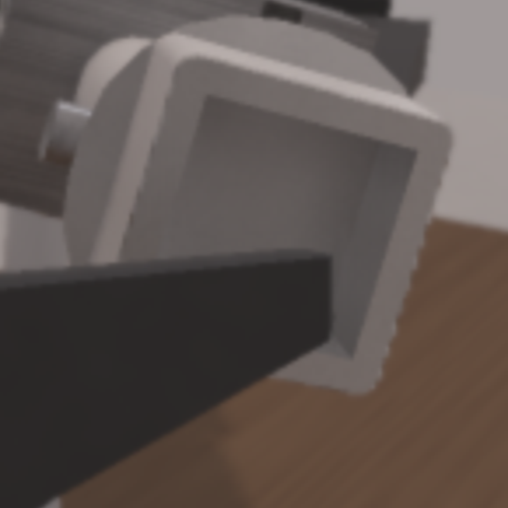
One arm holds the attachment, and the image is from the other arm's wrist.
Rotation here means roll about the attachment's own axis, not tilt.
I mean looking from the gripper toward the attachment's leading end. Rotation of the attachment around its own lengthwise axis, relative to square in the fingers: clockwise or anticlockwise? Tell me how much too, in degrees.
12° anticlockwise
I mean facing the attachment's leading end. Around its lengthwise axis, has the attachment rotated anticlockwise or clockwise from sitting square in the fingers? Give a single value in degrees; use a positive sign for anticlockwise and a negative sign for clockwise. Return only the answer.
-12
